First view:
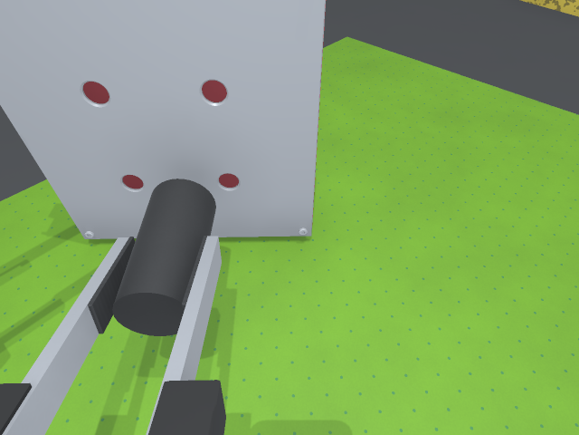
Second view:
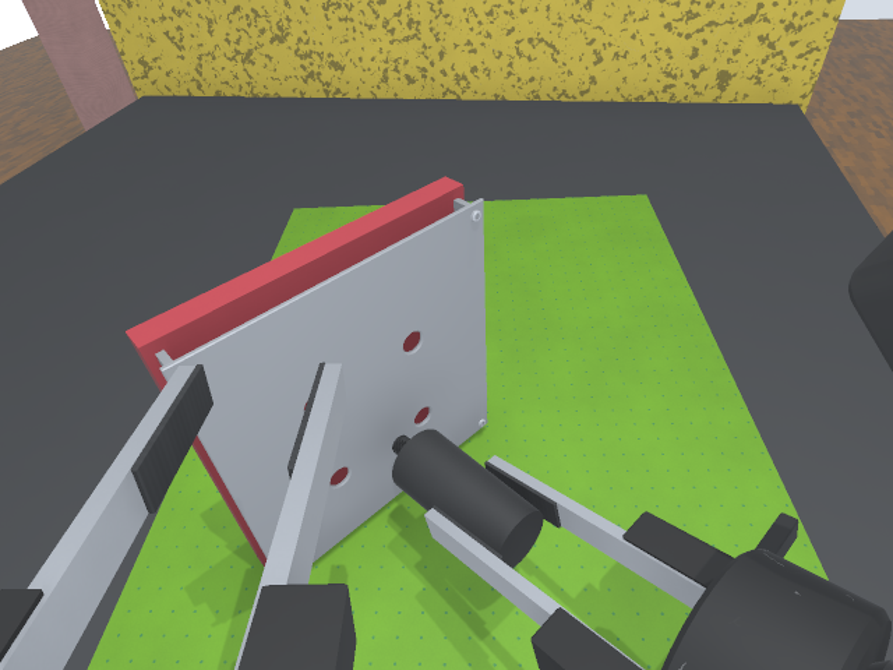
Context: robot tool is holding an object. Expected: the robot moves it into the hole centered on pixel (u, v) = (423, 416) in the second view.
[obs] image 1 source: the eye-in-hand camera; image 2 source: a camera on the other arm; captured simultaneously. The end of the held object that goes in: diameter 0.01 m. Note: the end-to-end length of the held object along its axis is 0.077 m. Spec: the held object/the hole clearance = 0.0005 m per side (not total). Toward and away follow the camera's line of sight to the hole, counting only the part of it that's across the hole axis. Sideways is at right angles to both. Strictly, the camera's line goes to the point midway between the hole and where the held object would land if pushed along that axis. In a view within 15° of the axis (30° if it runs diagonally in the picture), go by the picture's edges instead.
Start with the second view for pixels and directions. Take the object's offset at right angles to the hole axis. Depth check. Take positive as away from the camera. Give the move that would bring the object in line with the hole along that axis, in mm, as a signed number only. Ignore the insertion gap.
+9.9
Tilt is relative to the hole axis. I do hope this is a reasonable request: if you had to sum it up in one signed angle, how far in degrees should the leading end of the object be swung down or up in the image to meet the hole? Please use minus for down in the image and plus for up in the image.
+3°
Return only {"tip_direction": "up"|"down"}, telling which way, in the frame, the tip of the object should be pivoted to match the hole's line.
{"tip_direction": "up"}
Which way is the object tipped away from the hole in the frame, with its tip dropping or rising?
dropping
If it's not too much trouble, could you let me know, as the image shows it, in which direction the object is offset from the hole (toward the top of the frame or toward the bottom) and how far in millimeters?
Toward the bottom of the frame, 17.6 mm
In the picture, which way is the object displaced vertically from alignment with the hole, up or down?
Down
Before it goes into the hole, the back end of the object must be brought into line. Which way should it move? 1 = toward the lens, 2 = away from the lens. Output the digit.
2
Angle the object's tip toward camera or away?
toward
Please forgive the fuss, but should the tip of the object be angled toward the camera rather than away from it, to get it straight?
Yes
